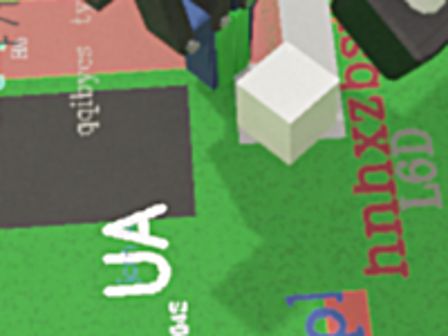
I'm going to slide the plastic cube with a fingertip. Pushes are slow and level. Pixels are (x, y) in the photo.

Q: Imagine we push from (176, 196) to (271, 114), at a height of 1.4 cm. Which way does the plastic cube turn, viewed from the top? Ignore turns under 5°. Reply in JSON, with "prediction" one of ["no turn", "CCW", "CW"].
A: {"prediction": "no turn"}
